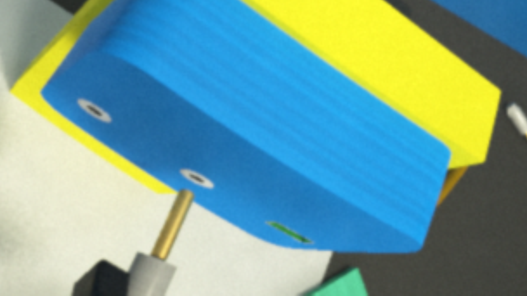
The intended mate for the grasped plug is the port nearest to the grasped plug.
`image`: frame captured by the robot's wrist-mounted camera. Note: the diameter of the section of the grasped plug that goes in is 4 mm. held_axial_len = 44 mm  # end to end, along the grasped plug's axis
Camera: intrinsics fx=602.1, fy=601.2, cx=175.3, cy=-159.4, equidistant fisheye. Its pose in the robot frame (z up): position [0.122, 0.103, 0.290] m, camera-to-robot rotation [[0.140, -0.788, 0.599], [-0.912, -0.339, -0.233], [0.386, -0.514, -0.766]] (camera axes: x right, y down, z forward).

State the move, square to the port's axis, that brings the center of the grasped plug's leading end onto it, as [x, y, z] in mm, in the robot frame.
[-0.5, -1.1, -2.4]

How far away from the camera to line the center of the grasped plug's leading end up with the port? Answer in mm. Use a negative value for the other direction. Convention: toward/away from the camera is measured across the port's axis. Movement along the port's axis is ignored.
2.7

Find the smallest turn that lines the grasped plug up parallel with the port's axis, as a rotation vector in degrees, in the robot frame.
[0, 0, -6]

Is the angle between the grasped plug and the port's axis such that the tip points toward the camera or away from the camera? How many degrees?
2.1° toward

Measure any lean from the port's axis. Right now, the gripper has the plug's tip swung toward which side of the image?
Left
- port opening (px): [196, 178]
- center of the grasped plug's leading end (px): [187, 191]
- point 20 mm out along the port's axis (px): [155, 248]
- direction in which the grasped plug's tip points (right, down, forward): [0.38, -0.67, 0.64]
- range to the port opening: 15.0 cm
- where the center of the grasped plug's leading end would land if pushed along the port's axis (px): [196, 175]
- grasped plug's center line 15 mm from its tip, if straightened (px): [156, 244]
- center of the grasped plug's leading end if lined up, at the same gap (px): [187, 193]
